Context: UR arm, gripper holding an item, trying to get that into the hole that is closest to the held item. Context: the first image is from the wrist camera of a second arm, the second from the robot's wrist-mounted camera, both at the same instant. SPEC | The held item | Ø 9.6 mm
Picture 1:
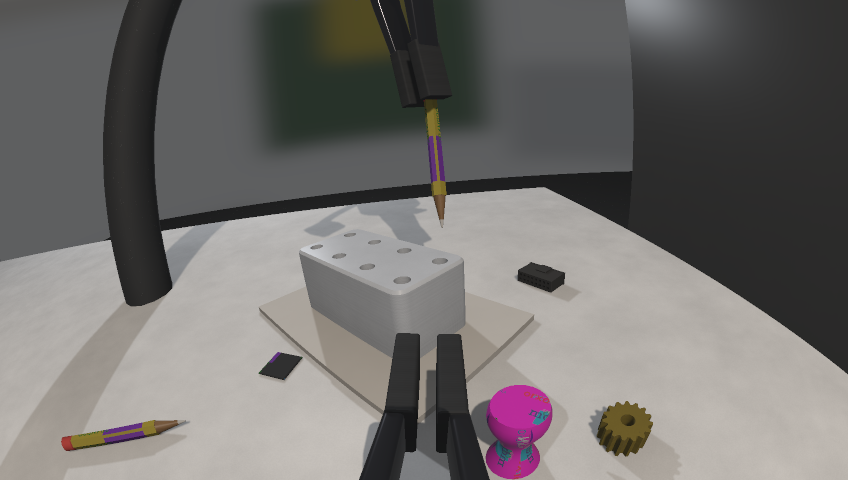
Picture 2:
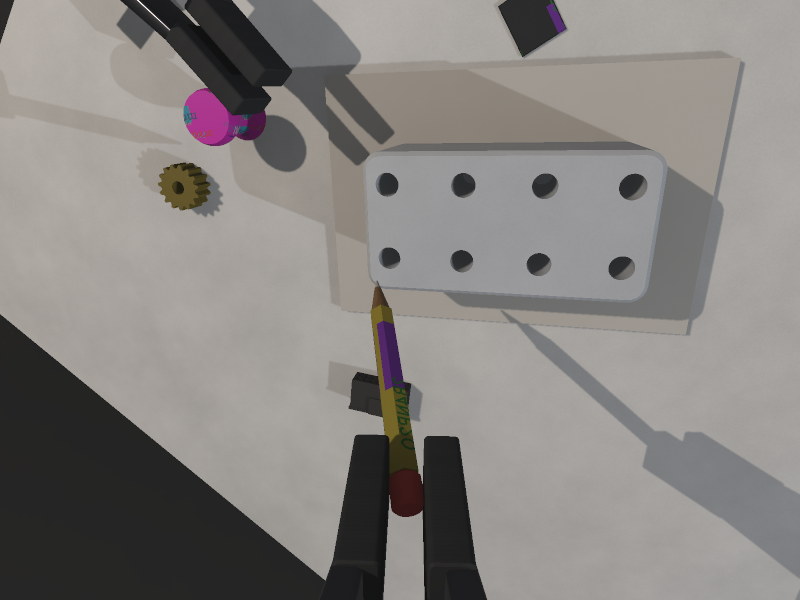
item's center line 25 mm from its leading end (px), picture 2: (382, 320)
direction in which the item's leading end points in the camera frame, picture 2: [-0.12, -0.65, 0.75]
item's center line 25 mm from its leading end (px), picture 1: (438, 190)
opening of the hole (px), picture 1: (439, 261)
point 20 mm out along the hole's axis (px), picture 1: (437, 232)
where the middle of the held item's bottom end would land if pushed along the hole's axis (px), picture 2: (389, 266)
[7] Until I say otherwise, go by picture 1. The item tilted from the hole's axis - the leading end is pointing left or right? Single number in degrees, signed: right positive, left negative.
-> 1
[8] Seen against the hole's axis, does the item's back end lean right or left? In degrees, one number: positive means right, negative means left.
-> -1
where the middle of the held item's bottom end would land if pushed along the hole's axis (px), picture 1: (444, 258)
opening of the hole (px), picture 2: (389, 258)
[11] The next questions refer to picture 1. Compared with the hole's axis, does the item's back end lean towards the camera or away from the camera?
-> away
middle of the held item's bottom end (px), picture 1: (442, 227)
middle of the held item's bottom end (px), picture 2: (376, 281)
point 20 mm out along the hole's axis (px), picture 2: (377, 271)
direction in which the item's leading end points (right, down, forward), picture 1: [0.08, 0.99, -0.14]
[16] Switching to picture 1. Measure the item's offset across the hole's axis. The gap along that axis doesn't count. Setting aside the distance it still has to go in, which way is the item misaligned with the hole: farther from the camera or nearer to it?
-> Farther
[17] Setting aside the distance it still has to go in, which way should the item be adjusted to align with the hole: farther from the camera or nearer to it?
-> Nearer
